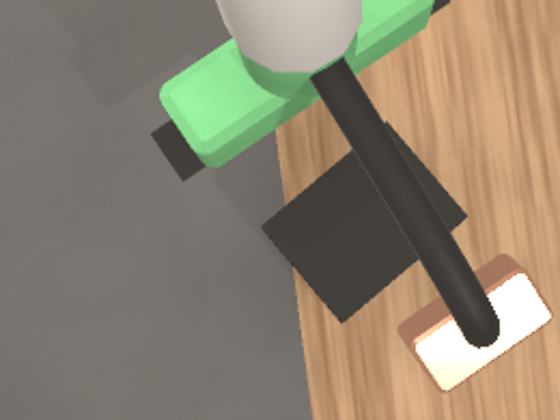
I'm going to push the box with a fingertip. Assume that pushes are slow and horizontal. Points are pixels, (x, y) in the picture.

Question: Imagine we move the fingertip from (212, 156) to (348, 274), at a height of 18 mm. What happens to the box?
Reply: It slides, and turns counterclockwise by about 40° (seen from above).
